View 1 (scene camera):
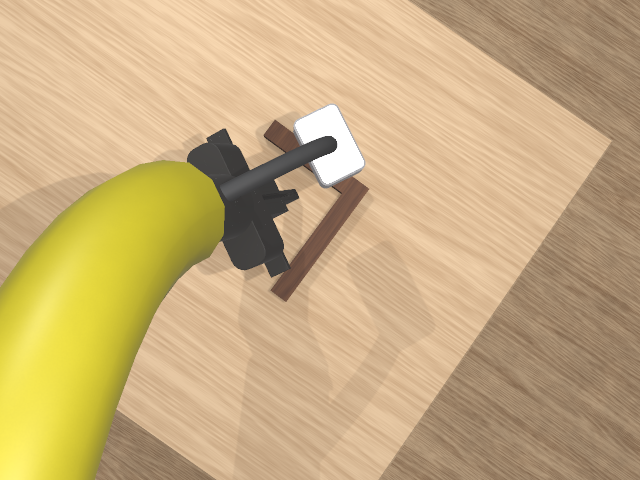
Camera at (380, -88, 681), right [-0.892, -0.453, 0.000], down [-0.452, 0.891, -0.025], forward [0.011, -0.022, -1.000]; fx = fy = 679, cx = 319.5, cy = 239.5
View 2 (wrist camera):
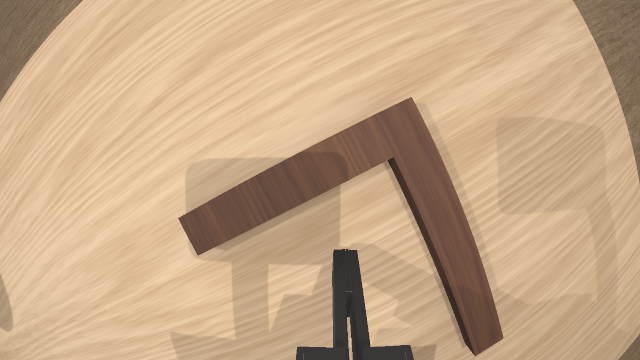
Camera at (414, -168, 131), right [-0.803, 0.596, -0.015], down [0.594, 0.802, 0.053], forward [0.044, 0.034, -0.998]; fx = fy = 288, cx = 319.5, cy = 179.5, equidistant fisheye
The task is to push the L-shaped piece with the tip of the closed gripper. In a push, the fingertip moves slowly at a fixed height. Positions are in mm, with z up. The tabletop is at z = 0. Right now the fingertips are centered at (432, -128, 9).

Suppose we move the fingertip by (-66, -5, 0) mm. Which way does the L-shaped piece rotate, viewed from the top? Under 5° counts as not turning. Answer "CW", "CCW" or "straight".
straight

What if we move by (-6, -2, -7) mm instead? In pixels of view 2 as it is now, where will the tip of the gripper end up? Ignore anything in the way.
(351, 245)

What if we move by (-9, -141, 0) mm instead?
(189, 17)
